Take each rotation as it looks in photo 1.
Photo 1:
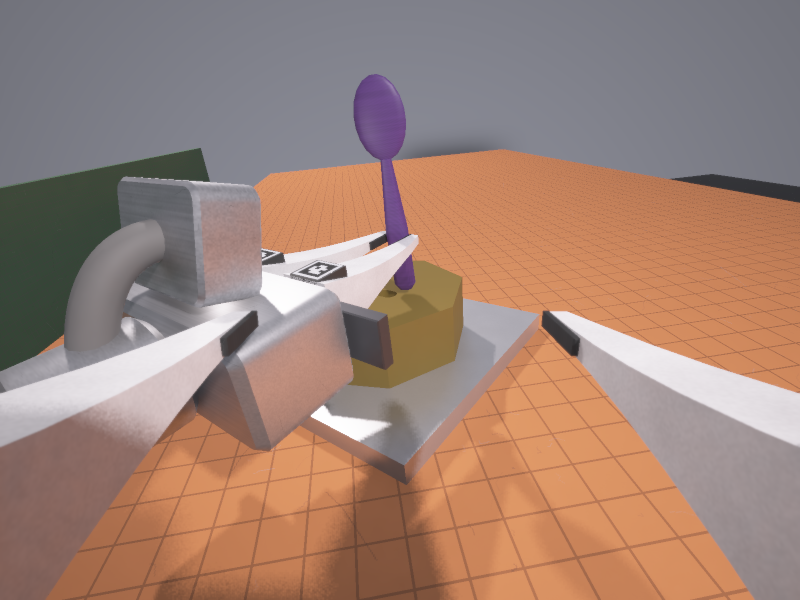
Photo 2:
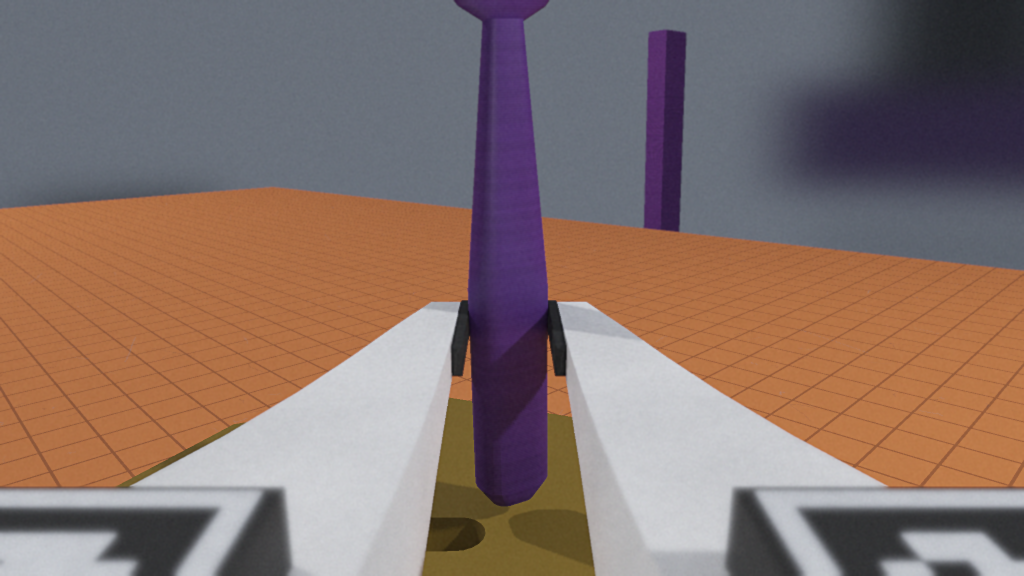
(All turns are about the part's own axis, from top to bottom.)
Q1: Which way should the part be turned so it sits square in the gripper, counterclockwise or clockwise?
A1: Clockwise
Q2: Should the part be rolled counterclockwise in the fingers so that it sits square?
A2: No
